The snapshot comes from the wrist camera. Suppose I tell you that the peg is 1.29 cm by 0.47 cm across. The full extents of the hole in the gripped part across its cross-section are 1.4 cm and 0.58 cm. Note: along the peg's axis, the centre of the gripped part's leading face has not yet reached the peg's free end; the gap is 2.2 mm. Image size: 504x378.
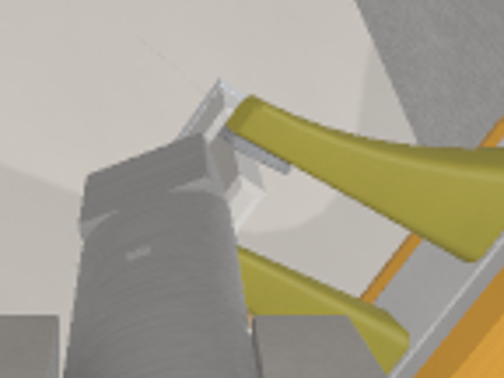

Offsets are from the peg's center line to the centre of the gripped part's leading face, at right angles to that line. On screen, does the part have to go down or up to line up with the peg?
Down
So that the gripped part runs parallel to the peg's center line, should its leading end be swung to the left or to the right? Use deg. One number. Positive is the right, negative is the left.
0.3
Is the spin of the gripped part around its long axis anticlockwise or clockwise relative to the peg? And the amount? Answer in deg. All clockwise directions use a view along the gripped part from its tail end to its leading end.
clockwise, 33.9°
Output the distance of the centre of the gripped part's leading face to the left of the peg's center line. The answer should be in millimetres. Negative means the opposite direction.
10.3
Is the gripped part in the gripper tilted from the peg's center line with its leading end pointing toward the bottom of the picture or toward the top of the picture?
up
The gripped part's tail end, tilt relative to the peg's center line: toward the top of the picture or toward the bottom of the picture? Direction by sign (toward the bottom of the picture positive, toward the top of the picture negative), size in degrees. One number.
2.5
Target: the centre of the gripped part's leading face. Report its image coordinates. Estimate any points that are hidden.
x=155, y=184
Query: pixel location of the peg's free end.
x=226, y=221
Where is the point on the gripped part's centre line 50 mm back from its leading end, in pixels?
x=155, y=301
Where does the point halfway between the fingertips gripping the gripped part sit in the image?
x=155, y=364
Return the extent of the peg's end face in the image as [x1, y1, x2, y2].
[198, 187, 254, 254]
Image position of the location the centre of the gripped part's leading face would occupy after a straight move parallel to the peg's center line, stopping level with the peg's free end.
x=155, y=180
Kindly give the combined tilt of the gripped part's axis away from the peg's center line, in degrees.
2.5°
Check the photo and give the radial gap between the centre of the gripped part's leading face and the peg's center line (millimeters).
11.8 mm
